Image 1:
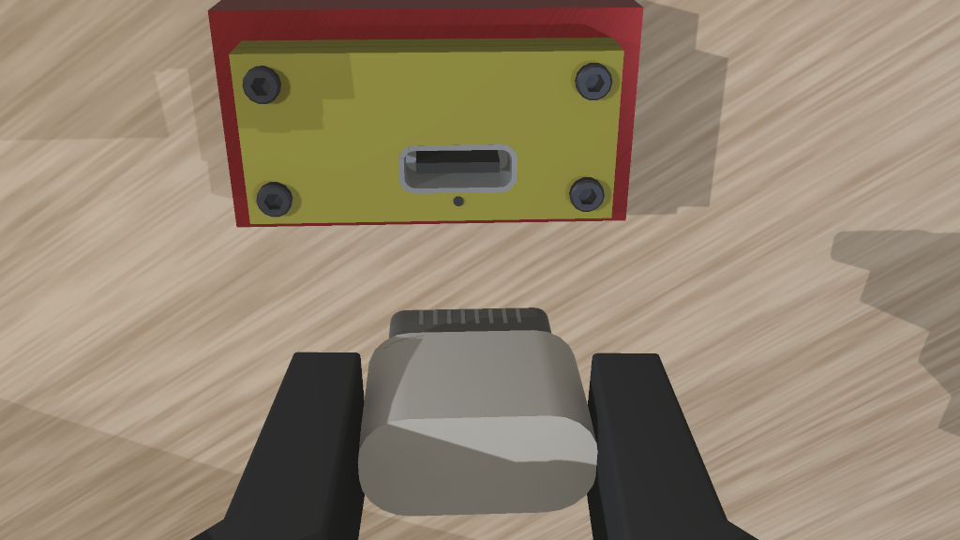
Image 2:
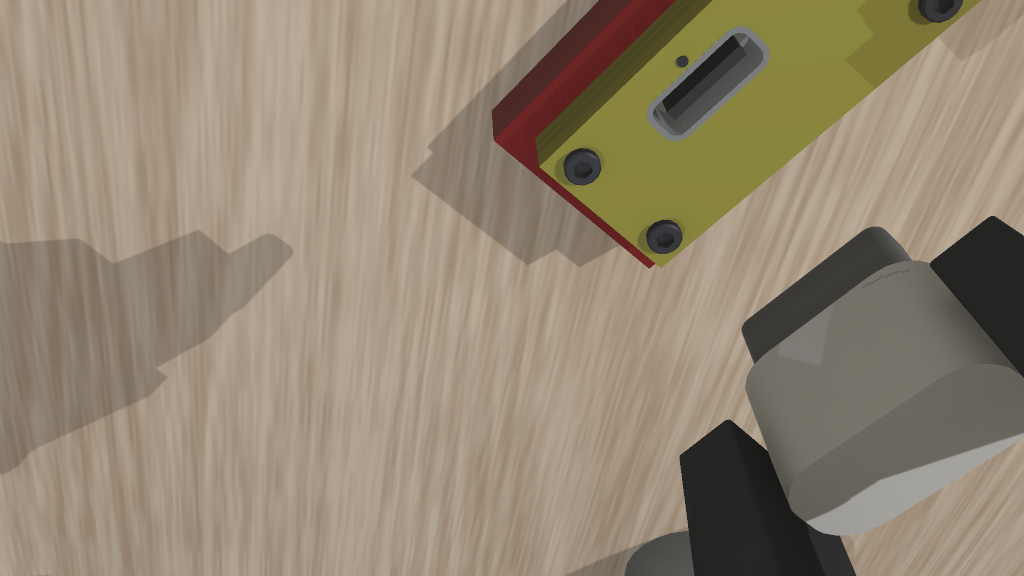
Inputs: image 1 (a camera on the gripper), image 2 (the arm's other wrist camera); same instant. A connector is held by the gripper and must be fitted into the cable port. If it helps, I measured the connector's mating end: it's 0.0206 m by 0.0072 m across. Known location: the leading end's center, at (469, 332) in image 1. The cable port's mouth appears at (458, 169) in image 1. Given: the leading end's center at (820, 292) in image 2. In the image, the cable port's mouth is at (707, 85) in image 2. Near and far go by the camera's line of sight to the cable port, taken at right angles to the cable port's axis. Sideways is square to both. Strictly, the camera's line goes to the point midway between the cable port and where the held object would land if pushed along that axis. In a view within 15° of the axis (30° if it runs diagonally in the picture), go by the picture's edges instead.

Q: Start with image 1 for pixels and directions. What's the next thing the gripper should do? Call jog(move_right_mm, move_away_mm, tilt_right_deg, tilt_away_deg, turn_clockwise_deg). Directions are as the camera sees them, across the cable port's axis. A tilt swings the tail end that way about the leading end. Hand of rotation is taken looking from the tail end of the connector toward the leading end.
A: jog(0.1, 0.0, 0, 0, 0)
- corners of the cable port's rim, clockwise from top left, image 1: (403, 151), (512, 149), (511, 186), (404, 188)
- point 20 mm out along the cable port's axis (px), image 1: (461, 208)
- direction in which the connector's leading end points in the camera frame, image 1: [-0.04, -0.45, 0.89]
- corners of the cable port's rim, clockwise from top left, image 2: (647, 113), (740, 27), (768, 57), (676, 140)
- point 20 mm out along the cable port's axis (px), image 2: (734, 135)
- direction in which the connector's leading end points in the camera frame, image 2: [-0.04, -0.57, 0.82]
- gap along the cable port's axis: 62.9 mm
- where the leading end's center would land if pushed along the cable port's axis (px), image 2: (707, 85)
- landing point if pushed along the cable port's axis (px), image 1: (457, 169)

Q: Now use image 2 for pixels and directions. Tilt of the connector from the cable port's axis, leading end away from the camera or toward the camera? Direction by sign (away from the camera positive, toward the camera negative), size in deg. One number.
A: 0
